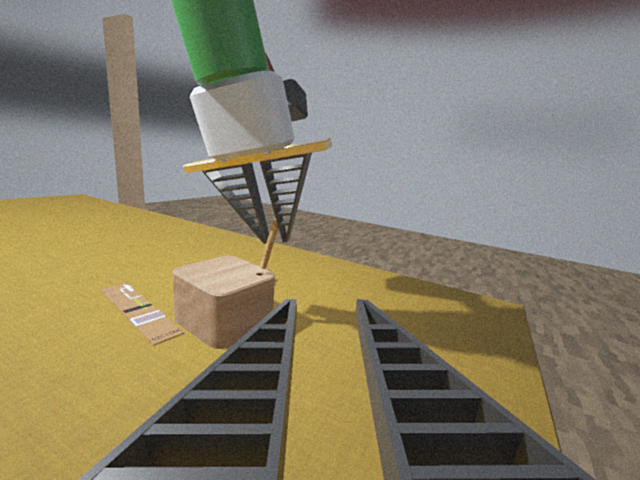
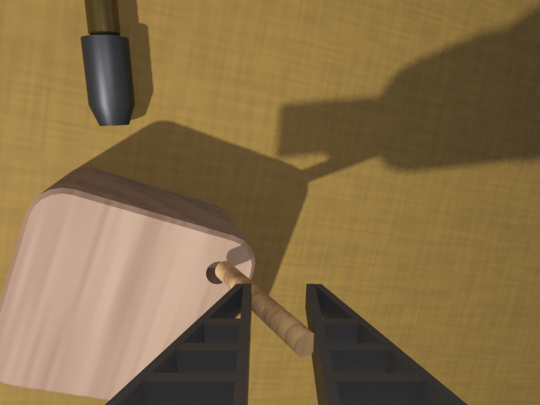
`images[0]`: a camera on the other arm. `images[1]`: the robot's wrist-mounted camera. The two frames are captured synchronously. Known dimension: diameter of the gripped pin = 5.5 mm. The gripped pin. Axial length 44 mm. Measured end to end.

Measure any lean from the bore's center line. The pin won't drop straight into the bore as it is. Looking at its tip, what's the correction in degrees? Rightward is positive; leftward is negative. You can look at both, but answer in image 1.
+12°
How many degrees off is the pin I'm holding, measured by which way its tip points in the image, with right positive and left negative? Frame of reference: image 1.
-12°
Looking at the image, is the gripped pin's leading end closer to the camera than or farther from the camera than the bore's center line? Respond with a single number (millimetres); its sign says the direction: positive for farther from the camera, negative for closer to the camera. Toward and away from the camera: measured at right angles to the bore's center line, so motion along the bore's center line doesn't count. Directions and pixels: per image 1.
2.0
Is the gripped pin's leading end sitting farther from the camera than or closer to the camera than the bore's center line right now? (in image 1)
Farther
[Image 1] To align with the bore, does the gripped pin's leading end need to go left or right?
Left
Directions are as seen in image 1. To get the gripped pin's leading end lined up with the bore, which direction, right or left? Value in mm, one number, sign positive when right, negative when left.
-2.2
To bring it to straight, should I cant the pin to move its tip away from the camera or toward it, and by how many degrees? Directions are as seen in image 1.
Tip toward the camera, 8°
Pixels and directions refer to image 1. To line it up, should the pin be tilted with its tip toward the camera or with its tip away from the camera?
Tilt it 8° with its tip toward the camera.
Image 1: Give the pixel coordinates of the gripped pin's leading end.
(263, 267)
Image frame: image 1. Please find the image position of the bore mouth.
(260, 274)
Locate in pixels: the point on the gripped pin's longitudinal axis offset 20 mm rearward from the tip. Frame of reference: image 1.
(269, 246)
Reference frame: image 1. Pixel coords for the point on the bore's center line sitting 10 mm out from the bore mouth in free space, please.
(260, 262)
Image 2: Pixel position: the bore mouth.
(218, 272)
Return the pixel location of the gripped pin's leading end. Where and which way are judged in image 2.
(223, 269)
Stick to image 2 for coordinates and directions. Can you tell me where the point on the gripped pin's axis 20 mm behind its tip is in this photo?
(254, 297)
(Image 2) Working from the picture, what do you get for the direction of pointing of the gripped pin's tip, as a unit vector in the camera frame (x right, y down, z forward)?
[-0.48, -0.21, 0.85]
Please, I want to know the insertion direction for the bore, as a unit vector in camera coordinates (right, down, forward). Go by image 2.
[-0.25, -0.21, 0.95]
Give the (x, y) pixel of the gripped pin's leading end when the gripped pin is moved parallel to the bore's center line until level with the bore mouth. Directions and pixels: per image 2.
(221, 264)
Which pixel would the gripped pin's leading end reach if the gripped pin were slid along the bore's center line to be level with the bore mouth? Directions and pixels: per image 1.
(262, 273)
